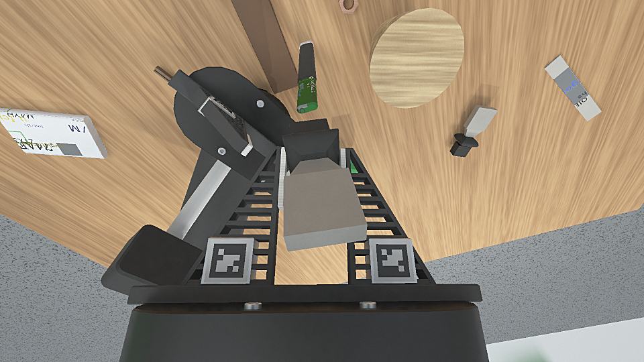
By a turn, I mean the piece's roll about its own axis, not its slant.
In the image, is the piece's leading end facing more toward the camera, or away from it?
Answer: Away
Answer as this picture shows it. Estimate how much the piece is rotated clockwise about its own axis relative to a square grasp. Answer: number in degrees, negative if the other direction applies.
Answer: -7
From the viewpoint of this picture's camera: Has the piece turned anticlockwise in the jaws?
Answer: Yes
